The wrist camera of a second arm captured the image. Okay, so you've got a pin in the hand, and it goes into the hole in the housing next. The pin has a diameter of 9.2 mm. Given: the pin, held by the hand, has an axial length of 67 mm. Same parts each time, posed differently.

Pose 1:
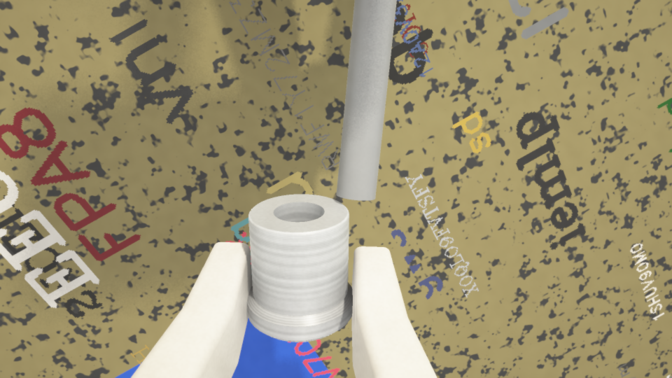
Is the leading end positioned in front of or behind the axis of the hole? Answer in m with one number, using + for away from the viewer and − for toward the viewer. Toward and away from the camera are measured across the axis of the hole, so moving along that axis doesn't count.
+0.0065
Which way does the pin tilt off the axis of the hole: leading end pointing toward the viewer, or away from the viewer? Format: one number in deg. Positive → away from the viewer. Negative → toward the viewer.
-10
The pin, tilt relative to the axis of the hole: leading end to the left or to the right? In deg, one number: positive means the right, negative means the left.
-5
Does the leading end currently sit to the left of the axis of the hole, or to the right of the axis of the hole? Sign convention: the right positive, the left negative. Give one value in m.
+0.0128
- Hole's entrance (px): x=299, y=211
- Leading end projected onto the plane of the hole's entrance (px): x=355, y=200

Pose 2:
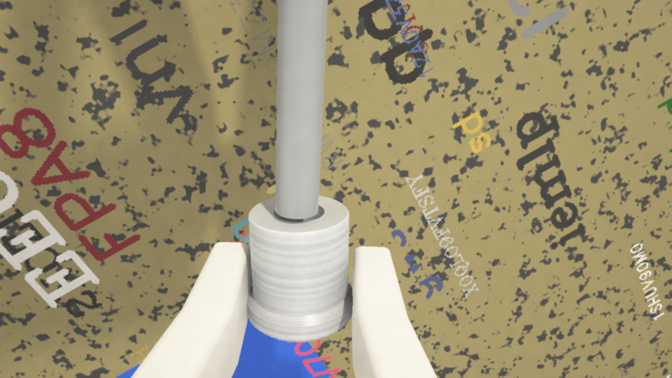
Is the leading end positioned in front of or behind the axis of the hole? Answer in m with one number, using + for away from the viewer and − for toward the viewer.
-0.0028
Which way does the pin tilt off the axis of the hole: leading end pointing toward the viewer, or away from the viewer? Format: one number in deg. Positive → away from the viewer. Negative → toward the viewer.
0
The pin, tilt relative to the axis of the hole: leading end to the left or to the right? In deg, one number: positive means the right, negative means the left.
-3
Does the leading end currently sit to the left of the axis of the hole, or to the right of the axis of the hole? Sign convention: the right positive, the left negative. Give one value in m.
-0.0005
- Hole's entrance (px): x=299, y=211
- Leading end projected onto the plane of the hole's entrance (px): x=296, y=216

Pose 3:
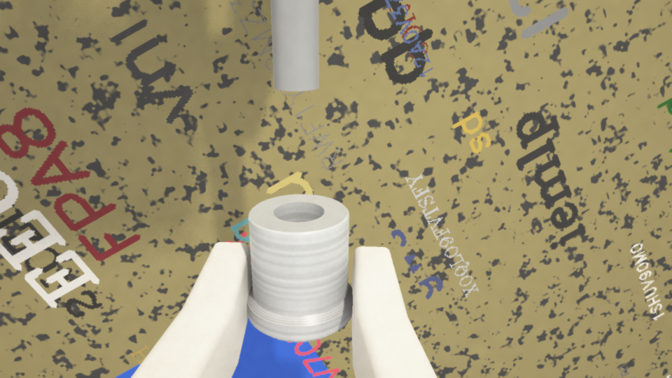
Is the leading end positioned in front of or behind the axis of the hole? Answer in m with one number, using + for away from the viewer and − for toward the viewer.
0.0000
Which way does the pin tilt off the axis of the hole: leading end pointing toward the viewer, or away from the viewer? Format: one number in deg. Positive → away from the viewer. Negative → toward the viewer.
0
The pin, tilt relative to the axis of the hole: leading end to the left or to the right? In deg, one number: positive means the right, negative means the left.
0
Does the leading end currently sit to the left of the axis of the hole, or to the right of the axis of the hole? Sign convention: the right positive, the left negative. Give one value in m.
0.0000
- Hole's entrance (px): x=299, y=211
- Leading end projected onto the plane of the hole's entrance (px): x=299, y=211
